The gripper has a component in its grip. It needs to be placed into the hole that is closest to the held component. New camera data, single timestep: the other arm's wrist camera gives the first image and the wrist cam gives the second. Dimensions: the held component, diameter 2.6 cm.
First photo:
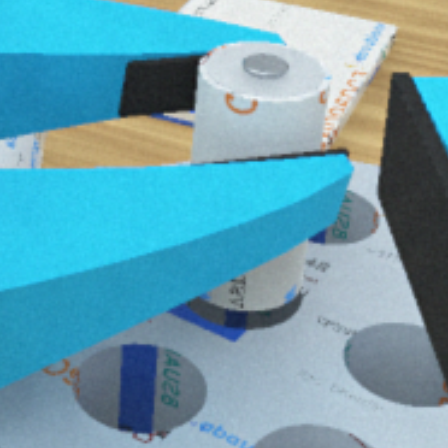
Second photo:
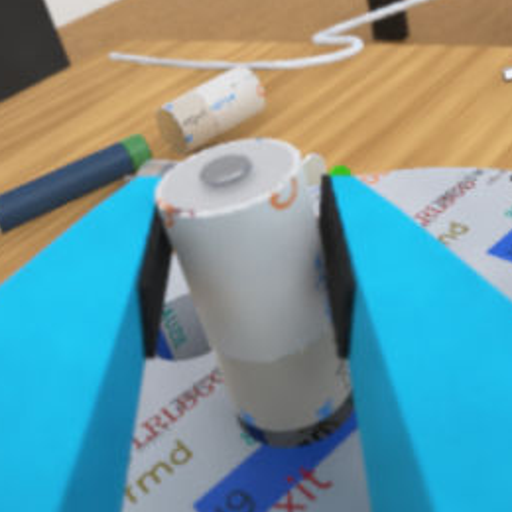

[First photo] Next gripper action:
It's lined up and straight, so guide it straight in.
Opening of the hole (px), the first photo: (240, 291)
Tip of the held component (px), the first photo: (241, 275)
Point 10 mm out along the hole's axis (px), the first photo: (244, 253)
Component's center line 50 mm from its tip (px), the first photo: (265, 68)
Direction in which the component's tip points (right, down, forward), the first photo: [-0.03, 0.87, 0.49]
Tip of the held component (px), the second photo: (291, 381)
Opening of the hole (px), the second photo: (295, 395)
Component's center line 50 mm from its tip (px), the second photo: (226, 172)
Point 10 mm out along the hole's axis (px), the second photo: (284, 361)
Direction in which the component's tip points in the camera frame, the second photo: [0.25, 0.84, 0.48]
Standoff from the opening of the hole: 4.3 mm
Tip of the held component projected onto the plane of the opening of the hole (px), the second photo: (295, 396)
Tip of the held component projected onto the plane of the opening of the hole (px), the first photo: (240, 291)
